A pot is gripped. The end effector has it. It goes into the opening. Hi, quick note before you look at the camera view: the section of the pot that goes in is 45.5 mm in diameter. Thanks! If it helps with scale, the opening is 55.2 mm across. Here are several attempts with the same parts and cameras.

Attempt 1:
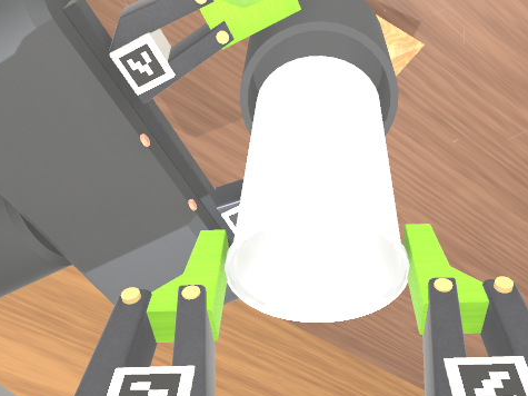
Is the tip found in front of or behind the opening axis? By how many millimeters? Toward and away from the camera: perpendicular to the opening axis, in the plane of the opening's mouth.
in front, 2.5 mm

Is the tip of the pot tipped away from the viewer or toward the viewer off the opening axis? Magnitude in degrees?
toward, 11°

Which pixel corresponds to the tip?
(318, 111)

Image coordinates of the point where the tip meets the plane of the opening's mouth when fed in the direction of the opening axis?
(317, 97)

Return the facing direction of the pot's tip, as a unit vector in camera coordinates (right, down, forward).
[0.01, -0.82, 0.58]

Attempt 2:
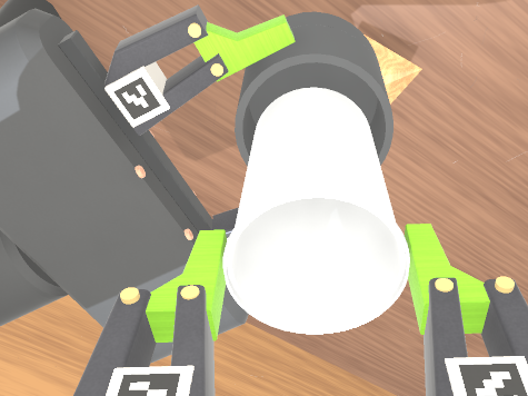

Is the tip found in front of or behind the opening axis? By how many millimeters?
behind, 3.5 mm

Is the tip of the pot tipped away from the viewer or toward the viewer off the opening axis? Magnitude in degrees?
0°

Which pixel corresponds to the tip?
(312, 144)

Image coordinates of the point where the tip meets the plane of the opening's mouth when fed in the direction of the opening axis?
(312, 141)

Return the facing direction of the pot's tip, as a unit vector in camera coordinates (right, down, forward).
[-0.02, -0.67, 0.75]

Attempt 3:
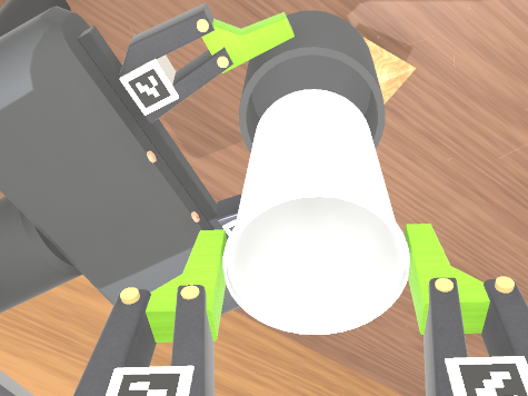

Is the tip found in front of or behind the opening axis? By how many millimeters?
0.0 mm

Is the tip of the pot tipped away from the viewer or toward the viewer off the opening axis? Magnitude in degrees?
0°

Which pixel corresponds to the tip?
(312, 145)

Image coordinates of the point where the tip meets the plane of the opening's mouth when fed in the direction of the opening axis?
(312, 121)

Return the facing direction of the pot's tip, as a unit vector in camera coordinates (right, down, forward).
[-0.02, -0.66, 0.75]

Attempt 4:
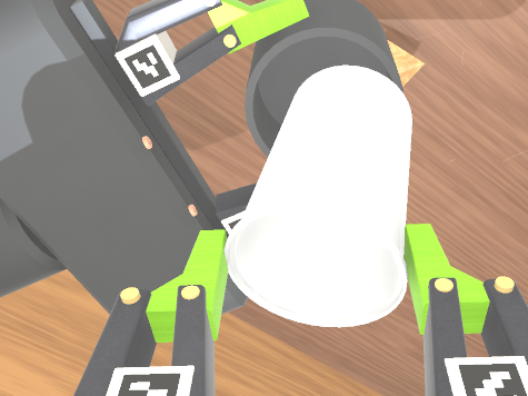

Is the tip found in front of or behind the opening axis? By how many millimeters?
behind, 1.6 mm

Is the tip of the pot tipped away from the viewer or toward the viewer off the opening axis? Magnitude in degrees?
toward, 9°

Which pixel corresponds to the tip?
(350, 121)

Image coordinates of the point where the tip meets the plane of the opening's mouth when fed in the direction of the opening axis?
(349, 111)

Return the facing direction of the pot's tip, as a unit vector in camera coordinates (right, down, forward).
[0.18, -0.77, 0.61]

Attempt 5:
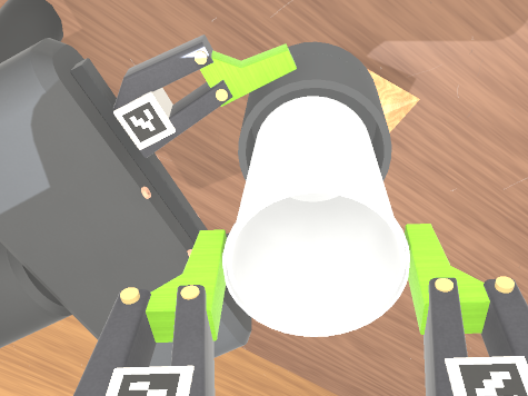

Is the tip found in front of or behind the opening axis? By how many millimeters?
in front, 2.6 mm

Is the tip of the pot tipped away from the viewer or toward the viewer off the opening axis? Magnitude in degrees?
0°

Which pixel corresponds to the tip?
(313, 152)

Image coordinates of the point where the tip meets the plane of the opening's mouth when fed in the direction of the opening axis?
(313, 150)

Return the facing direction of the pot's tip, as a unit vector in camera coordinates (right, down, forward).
[-0.02, -0.62, 0.78]

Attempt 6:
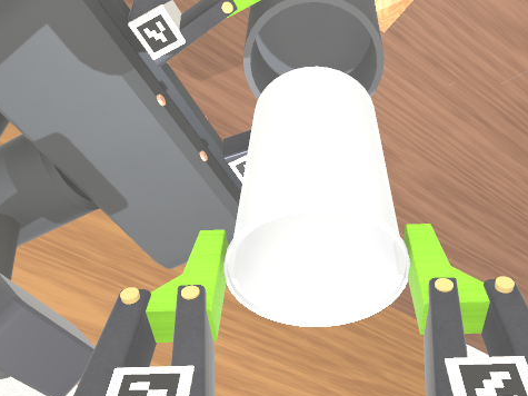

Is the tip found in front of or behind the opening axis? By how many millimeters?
in front, 3.8 mm

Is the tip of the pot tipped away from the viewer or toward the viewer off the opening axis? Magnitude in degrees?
0°

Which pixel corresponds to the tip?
(314, 122)

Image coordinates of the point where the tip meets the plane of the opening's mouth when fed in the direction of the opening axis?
(313, 58)

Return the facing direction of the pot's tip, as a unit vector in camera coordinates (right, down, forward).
[-0.01, -0.77, 0.64]

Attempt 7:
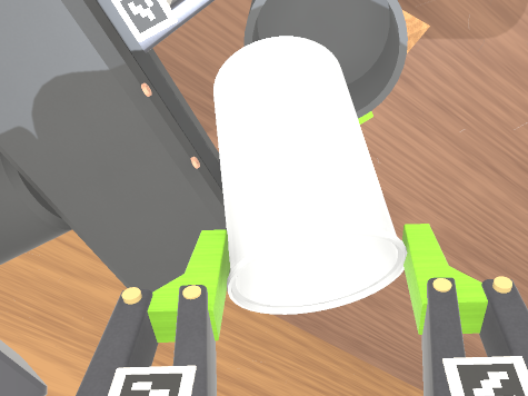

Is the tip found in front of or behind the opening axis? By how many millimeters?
behind, 6.0 mm

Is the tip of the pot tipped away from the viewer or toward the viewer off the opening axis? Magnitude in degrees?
toward, 24°

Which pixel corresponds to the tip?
(278, 89)

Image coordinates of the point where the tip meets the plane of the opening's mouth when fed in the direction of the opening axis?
(280, 66)

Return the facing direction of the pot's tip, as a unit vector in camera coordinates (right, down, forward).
[-0.19, -0.89, 0.42]

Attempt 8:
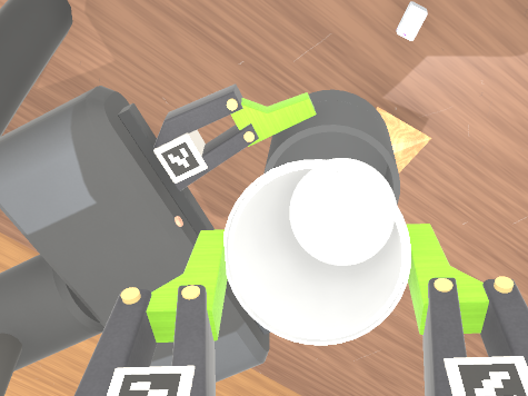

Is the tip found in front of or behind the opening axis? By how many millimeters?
in front, 0.2 mm

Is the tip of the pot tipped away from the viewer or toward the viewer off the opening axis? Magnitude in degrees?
away, 20°

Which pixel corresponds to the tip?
(341, 214)

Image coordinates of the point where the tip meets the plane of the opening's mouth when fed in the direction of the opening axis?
(340, 191)

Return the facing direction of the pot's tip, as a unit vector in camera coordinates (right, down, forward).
[0.15, -0.26, 0.96]
